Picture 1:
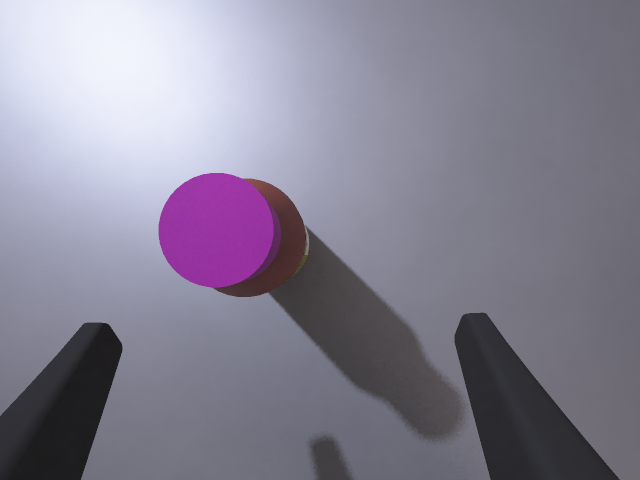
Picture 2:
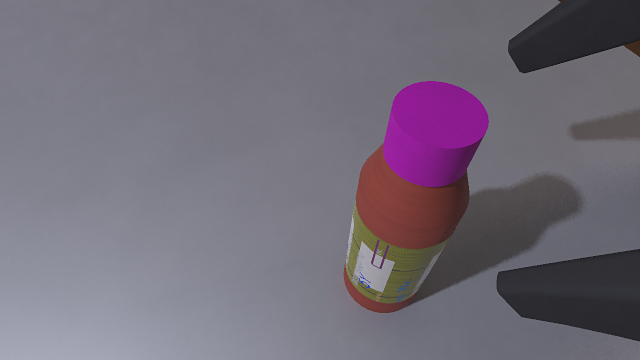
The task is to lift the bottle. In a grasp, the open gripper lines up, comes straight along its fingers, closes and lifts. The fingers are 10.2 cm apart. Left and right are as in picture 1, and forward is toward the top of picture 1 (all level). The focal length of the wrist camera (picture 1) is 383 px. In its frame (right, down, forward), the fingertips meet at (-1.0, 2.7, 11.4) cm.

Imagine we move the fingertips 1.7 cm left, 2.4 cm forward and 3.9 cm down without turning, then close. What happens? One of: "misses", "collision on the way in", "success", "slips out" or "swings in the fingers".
success

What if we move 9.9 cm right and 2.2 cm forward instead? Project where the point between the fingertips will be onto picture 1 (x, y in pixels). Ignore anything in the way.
(616, 255)

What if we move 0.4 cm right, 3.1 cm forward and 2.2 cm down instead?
(305, 232)

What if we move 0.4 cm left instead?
(275, 330)

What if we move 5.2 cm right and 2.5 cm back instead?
(464, 417)
